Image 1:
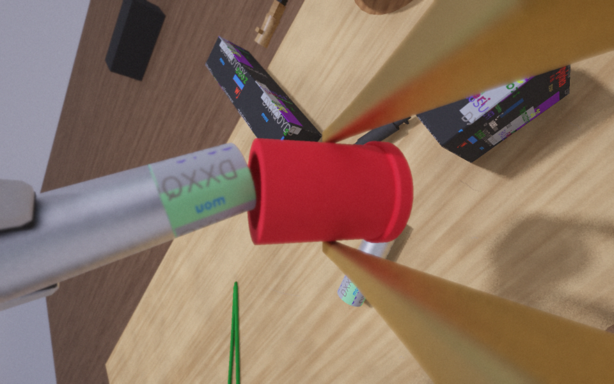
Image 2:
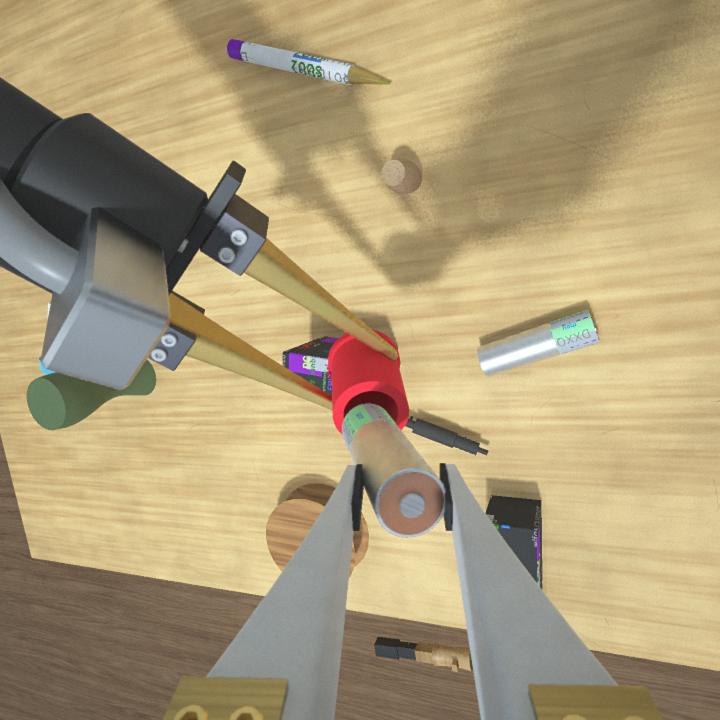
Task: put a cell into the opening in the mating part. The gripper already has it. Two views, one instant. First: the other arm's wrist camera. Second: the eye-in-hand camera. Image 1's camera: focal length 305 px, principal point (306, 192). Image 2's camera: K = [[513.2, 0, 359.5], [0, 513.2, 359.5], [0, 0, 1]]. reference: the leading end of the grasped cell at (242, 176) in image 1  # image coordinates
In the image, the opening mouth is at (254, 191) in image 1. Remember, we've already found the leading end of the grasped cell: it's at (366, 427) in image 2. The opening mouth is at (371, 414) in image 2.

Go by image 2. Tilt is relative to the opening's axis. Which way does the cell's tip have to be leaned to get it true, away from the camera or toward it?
Toward
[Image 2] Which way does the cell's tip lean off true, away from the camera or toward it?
Away
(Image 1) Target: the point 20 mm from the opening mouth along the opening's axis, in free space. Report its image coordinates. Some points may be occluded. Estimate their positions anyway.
(183, 191)
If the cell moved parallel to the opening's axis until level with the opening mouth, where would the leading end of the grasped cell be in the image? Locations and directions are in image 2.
(366, 422)
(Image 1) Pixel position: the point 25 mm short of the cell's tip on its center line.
(154, 204)
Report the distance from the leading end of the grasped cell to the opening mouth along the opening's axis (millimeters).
3.5
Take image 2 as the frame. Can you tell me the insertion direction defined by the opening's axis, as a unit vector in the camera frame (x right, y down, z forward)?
[-0.06, -0.50, 0.87]
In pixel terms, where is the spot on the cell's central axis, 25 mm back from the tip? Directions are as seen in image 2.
(379, 448)
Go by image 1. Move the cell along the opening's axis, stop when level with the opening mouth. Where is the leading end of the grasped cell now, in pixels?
(253, 176)
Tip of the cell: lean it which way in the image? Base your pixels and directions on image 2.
Right
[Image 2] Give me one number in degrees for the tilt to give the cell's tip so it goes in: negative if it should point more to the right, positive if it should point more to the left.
-8°
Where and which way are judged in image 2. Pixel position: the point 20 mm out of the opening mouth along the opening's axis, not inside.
(375, 444)
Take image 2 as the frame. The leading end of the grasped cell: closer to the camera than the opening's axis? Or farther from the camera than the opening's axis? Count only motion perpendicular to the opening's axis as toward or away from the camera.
Farther
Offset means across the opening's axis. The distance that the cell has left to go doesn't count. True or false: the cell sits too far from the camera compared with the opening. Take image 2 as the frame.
True
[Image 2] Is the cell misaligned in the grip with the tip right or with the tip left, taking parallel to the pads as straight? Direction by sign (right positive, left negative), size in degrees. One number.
-14
